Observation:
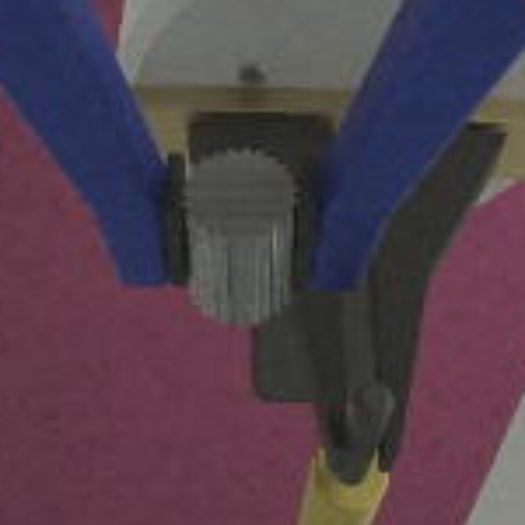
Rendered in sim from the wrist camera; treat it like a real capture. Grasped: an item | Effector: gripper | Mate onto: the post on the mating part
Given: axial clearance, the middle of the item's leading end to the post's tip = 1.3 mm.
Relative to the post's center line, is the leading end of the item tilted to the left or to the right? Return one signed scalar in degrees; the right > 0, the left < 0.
1.7
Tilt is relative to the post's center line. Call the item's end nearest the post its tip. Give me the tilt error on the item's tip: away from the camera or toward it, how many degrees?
Toward the camera, 2.4°
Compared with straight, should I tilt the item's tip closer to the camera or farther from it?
Farther from the camera.
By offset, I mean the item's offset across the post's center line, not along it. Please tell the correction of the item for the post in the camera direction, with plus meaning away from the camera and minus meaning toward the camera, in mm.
-13.8 mm
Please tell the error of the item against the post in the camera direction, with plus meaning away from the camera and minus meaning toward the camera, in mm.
+13.8 mm
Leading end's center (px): [241, 282]
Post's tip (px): [374, 397]
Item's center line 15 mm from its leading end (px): [239, 217]
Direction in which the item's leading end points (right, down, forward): [0.00, 0.46, 0.89]
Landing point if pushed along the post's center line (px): [241, 287]
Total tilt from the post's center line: 3.0 deg
